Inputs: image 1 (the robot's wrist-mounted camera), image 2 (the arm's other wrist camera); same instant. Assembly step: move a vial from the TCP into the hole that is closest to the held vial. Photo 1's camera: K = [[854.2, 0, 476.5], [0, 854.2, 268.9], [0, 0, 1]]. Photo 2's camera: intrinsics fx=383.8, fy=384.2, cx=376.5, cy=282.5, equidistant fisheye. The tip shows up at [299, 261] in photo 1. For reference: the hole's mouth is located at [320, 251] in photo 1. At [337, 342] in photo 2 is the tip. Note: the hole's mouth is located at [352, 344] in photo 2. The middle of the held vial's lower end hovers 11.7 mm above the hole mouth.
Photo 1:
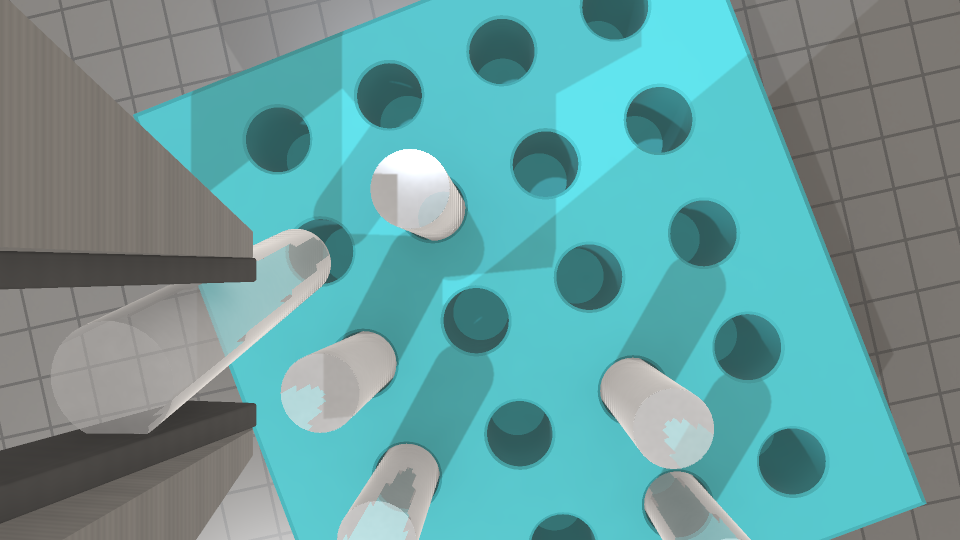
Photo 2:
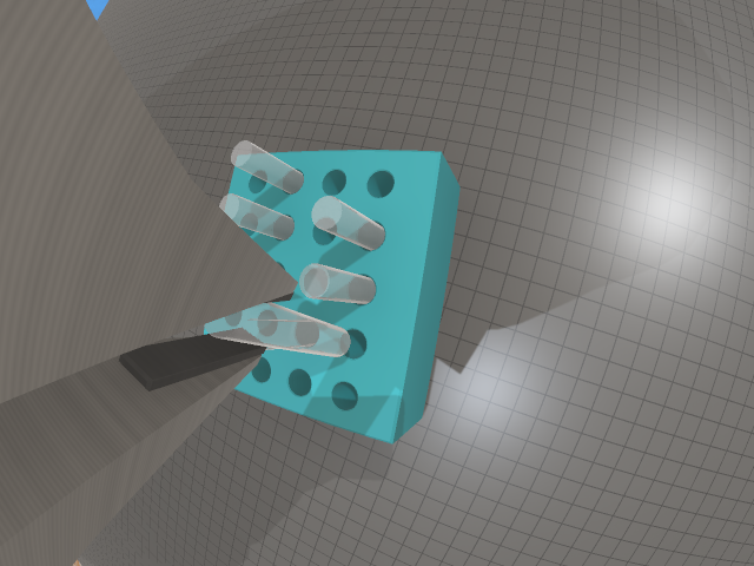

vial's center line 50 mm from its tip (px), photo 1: [119, 377]
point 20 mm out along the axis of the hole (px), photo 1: [283, 247]
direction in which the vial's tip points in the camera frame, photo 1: [0.04, -0.17, 0.98]
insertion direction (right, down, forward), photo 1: [0.03, 0.00, 1.00]
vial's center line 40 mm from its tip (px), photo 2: [258, 321]
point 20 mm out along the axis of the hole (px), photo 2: [319, 348]
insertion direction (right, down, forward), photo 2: [0.37, 0.09, 0.92]
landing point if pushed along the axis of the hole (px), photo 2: [355, 340]
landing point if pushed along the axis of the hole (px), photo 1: [319, 262]

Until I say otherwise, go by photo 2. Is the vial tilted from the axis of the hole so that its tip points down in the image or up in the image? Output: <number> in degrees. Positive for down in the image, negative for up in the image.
7

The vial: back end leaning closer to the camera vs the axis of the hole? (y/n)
yes

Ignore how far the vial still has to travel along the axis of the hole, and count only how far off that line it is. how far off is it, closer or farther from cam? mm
closer, 1 mm

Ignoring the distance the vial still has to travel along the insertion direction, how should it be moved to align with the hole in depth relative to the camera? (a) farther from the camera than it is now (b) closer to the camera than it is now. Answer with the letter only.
a

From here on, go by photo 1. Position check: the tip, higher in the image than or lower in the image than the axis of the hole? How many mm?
lower, 1 mm

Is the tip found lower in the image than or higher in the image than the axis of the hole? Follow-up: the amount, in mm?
lower, 1 mm
